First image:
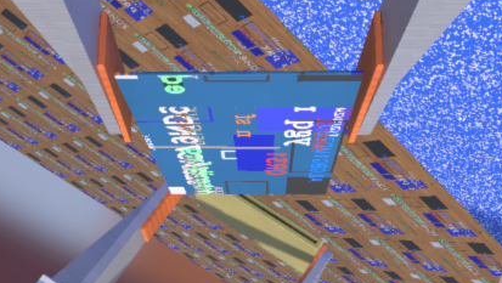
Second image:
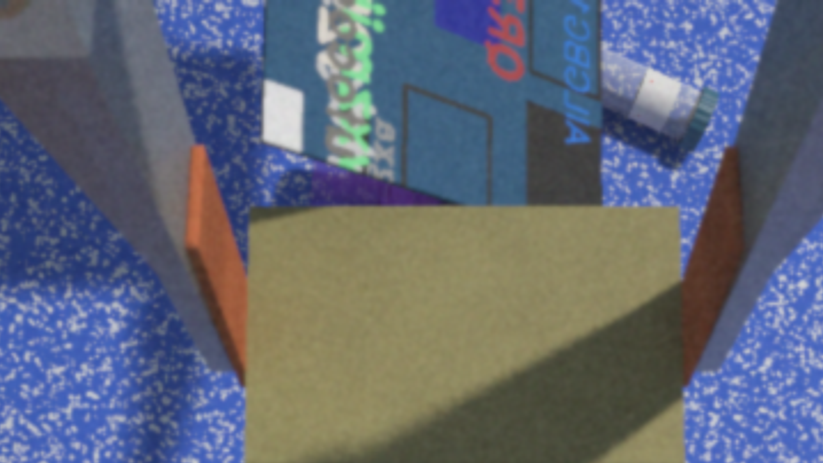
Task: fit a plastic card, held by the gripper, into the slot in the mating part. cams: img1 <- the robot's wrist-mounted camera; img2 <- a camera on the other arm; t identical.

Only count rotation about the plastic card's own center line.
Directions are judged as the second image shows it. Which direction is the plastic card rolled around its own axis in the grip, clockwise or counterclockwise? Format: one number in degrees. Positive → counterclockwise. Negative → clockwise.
1
